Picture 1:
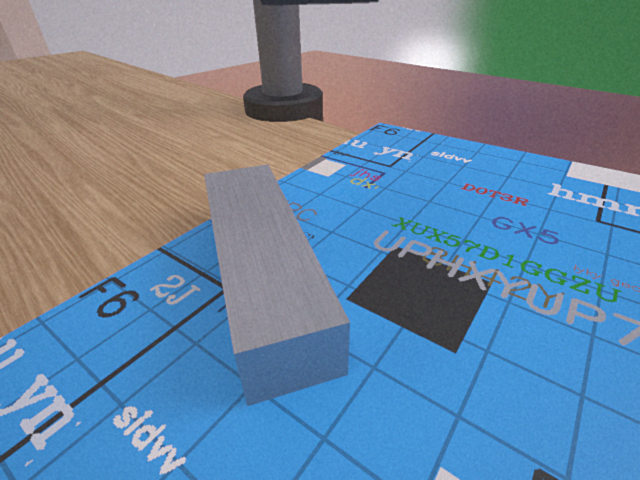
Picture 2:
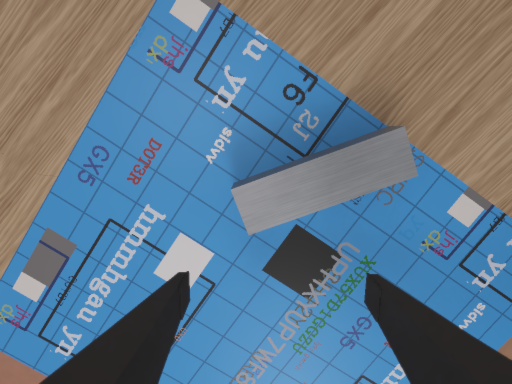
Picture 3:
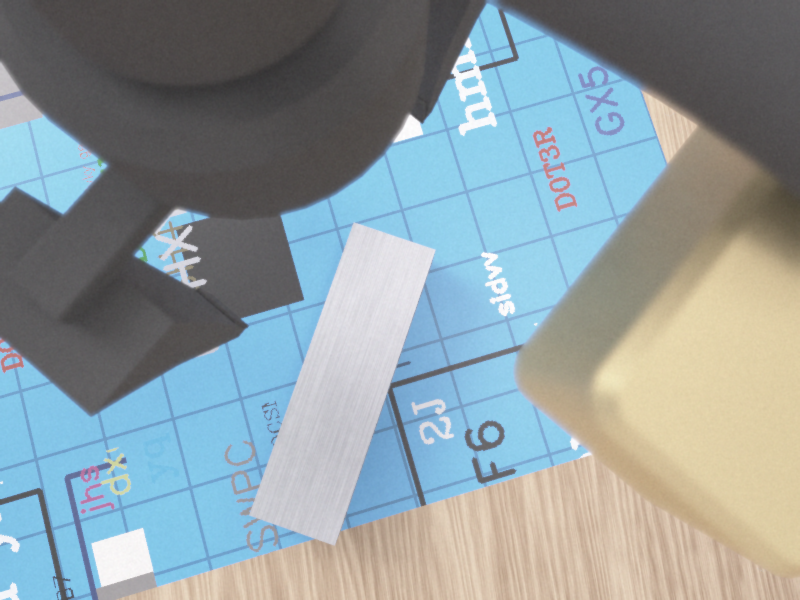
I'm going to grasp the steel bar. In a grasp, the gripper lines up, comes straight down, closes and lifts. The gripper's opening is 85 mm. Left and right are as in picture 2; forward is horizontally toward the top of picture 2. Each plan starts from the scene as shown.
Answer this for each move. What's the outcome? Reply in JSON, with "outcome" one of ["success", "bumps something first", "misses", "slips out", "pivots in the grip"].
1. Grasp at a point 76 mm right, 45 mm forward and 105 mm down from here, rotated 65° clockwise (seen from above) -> {"outcome": "pivots in the grip"}
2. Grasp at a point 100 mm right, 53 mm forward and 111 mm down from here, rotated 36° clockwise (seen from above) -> {"outcome": "slips out"}
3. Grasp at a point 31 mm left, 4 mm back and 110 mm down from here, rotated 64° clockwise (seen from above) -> {"outcome": "misses"}
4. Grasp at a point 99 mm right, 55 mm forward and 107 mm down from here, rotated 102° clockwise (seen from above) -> {"outcome": "slips out"}
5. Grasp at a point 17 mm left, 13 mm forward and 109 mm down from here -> {"outcome": "bumps something first"}
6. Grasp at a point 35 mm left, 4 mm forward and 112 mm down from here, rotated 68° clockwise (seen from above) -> {"outcome": "misses"}
